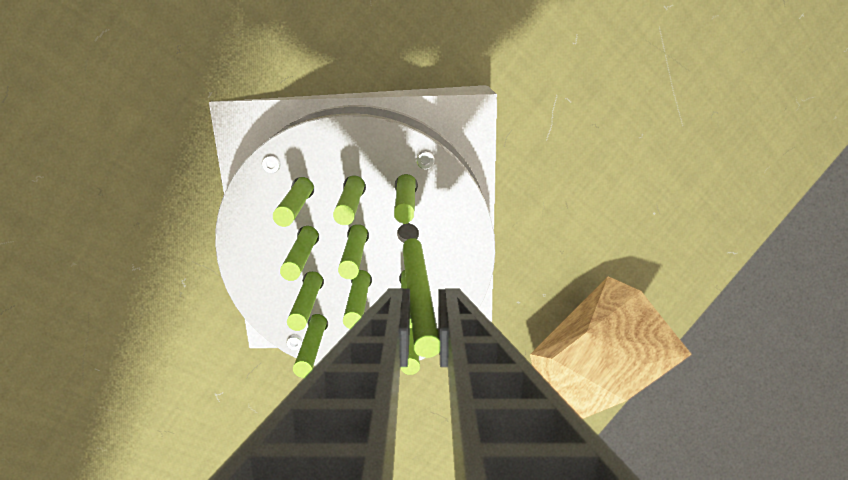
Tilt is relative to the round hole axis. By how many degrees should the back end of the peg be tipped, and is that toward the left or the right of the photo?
5.0°, toward the left.
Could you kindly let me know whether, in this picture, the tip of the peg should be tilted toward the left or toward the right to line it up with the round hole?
The tip should be tilted toward the right.
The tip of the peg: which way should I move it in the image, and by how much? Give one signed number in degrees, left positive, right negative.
-5.0°
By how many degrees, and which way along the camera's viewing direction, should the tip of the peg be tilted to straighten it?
5.4° away from the camera
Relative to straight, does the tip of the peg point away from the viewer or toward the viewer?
toward
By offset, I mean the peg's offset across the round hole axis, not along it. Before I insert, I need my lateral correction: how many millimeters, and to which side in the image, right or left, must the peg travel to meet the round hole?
2 mm, left
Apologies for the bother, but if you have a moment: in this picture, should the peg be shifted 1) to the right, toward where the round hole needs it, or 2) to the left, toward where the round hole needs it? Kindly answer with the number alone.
2
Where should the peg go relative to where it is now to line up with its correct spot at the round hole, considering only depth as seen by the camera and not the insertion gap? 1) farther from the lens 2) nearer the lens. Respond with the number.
1
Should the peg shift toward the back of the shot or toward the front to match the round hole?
Toward the back
